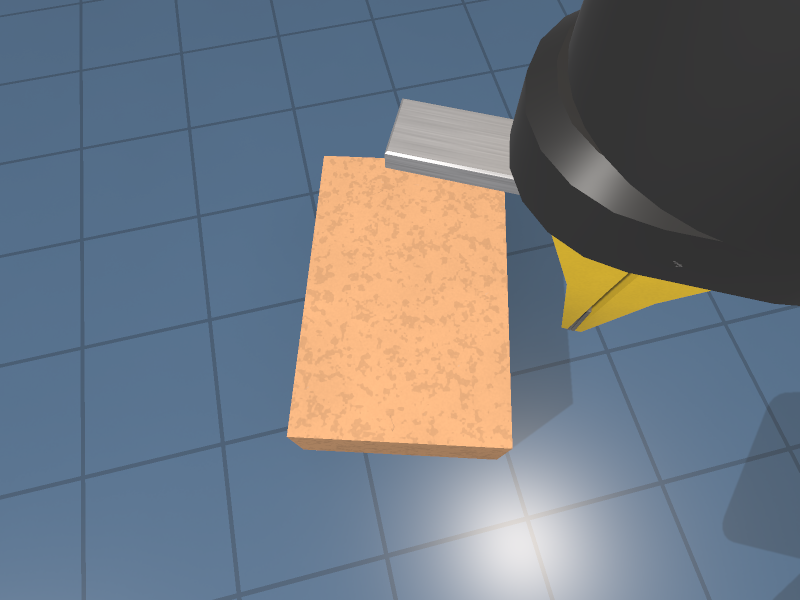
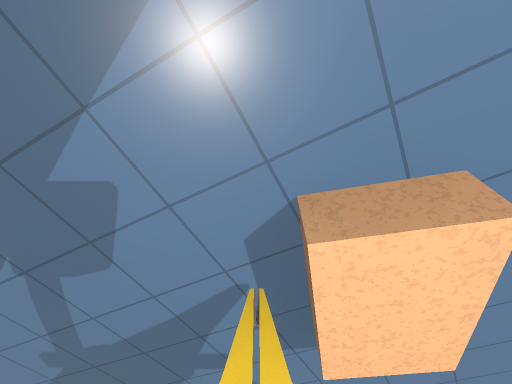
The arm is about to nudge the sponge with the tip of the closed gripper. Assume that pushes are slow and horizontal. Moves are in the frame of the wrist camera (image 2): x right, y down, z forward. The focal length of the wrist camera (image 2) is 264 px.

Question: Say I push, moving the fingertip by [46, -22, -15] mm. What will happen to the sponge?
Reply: It slides, and turns clockwise by about 25° (seen from above).

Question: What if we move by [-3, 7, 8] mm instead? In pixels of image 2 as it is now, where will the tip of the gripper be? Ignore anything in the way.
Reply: [252, 297]
